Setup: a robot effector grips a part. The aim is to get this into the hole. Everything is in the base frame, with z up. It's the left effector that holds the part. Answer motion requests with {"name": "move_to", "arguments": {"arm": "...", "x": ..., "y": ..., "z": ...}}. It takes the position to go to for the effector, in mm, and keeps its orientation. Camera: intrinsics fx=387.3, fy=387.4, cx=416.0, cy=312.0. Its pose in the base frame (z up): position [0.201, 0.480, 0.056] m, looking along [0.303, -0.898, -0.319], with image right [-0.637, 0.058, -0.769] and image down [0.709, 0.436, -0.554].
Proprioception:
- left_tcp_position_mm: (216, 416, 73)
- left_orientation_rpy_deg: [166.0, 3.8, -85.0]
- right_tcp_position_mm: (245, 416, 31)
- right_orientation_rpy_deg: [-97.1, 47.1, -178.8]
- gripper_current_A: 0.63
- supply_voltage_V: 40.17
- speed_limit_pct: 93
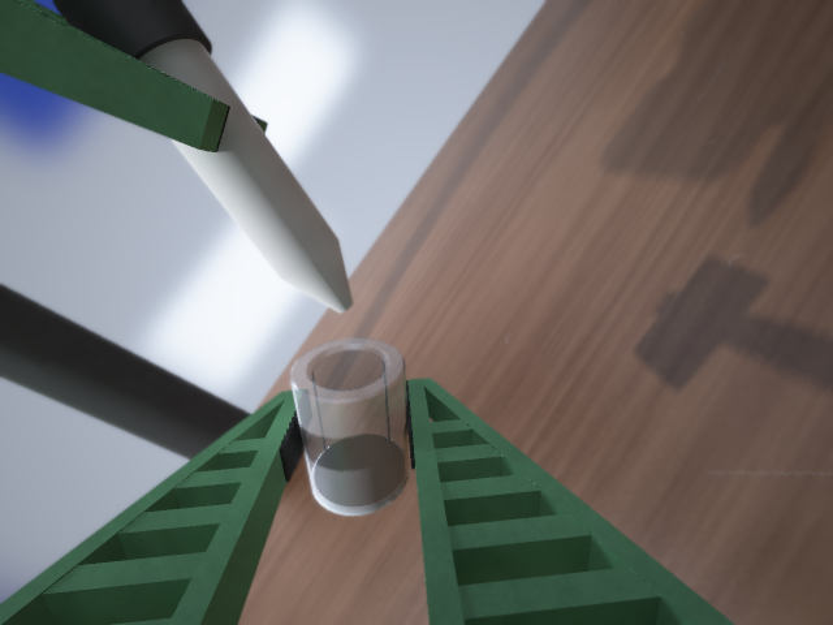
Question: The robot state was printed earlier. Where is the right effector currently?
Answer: (245, 416, 31)
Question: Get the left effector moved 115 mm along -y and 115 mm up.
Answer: {"name": "move_to", "arguments": {"arm": "left", "x": 216, "y": 301, "z": 188}}
